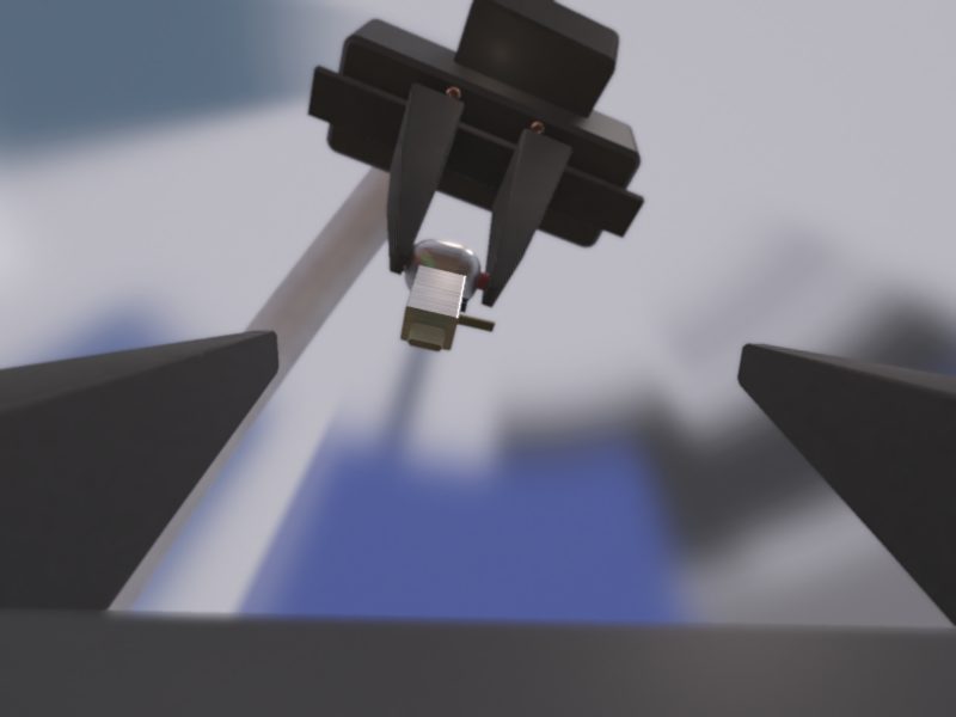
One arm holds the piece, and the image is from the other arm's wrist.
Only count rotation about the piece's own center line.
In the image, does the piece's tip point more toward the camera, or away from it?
toward
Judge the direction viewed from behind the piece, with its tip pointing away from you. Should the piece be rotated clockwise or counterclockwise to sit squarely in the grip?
counterclockwise
